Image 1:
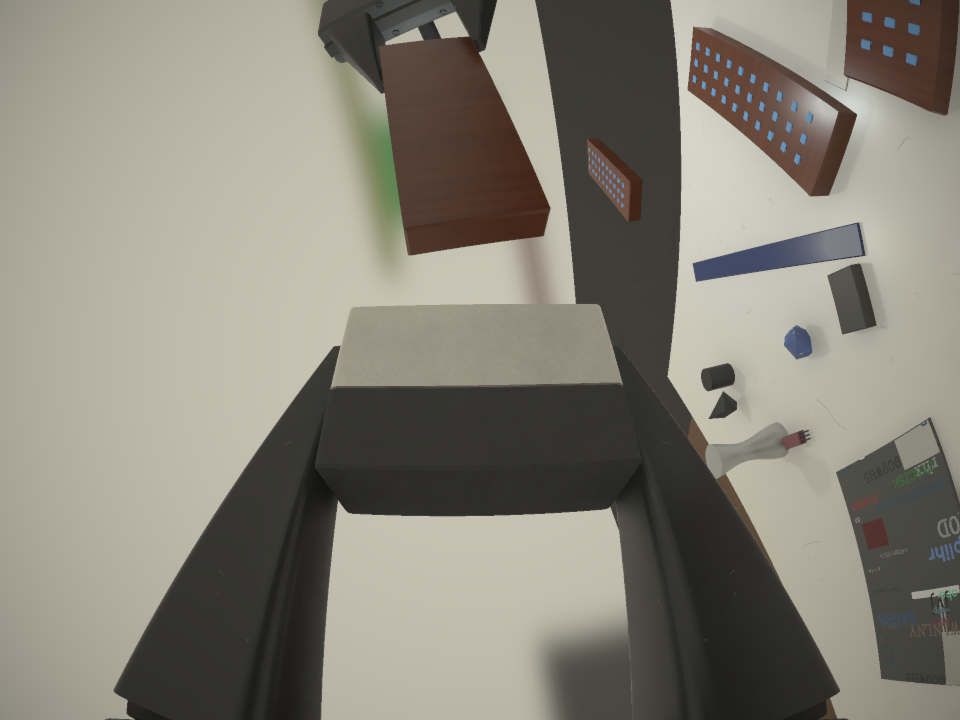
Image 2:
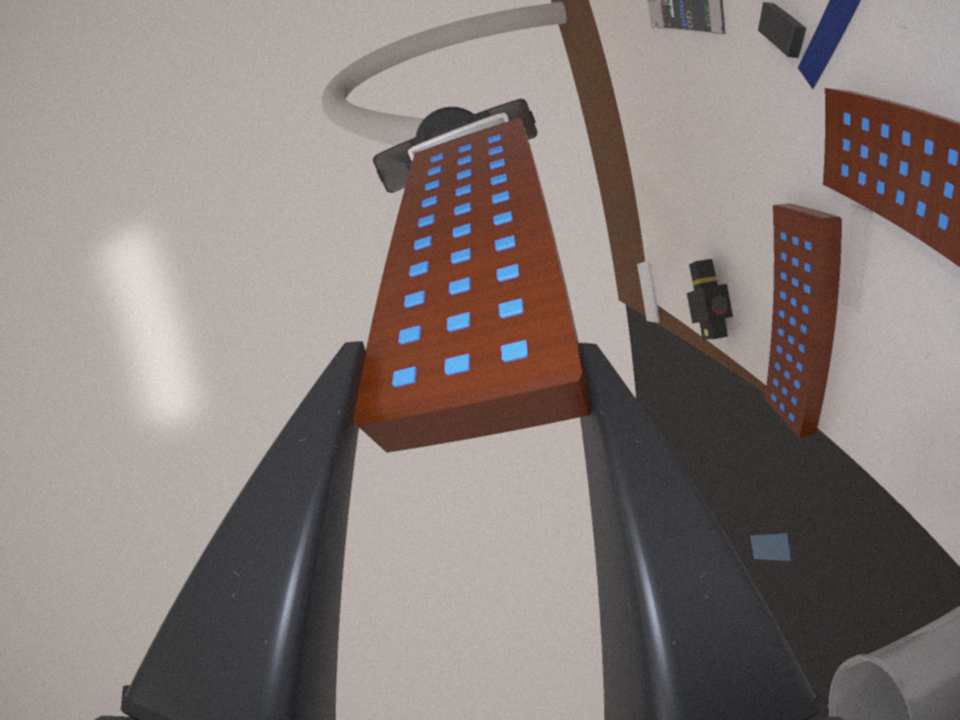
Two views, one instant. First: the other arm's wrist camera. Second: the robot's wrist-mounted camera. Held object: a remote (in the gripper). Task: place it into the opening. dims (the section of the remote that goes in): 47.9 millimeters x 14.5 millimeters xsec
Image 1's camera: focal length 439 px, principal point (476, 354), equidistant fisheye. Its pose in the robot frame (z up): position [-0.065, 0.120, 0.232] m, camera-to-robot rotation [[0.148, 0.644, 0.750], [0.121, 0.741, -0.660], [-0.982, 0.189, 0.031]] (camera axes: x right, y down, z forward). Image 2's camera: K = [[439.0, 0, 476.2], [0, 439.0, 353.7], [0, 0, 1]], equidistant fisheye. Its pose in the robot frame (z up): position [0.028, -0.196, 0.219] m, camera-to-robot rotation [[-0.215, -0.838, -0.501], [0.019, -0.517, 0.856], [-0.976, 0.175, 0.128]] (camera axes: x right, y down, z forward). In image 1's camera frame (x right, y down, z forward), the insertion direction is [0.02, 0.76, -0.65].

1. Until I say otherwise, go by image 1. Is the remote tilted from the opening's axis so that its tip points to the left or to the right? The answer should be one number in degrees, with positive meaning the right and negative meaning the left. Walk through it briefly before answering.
Tip at (478, 233)
50 mm back along its center line: (452, 140)
If it were straight, that would be at (476, 169)
The difference has a component of 22.5 px to the left
At about 2.46 px/mm, that's 22.5 / 2.46 = 9.1 mm
Its back end leans asin(9.1 / 50) = 10° that way, so its tip points to the right
Final answer: +10
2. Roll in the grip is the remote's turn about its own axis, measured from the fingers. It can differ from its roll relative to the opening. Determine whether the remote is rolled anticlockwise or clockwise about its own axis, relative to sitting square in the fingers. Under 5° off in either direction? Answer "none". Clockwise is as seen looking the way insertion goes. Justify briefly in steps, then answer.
Across its tip, its midline runs from (408, 244) to (545, 224)
Square in the fingers, that would run from (415, 258) to (545, 209)
So it's rolled about 21° anticlockwise
Final answer: anticlockwise
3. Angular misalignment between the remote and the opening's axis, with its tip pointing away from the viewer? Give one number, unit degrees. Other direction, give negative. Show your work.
Tip at (478, 233)
50 mm back along its center line: (452, 140)
If it were straight, that would be at (476, 169)
The difference has a component of 32.2 px toward the viewer
At about 2.18 px/mm, that's 32.2 / 2.18 = 14.8 mm
Its back end leans asin(14.8 / 50) = 17° that way, so its tip points away from the viewer
Final answer: +17
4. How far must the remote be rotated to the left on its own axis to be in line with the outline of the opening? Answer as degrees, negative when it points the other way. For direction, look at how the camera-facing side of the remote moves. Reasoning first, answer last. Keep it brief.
Across its tip, its midline runs from (408, 244) to (545, 224)
Matched to the opening, that would run from (408, 243) to (545, 224)
So it's rolled about 0°
Final answer: 0
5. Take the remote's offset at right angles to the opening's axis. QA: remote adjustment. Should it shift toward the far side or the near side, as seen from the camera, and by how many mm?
Near side, 3.1 mm
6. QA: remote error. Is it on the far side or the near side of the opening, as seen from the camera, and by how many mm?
Far side, 3.1 mm
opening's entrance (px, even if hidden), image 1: (475, 339)
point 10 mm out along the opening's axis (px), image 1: (474, 310)
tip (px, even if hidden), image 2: (472, 148)
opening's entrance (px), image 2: (464, 149)
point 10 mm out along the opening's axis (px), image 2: (465, 150)
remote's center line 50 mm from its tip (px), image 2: (471, 204)
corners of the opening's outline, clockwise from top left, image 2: (412, 152), (503, 117), (515, 149), (426, 183)
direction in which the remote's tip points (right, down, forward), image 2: [0.00, -0.76, 0.65]
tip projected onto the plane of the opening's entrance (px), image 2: (465, 143)
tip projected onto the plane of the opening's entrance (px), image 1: (483, 348)
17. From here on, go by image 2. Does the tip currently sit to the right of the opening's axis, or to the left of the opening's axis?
right
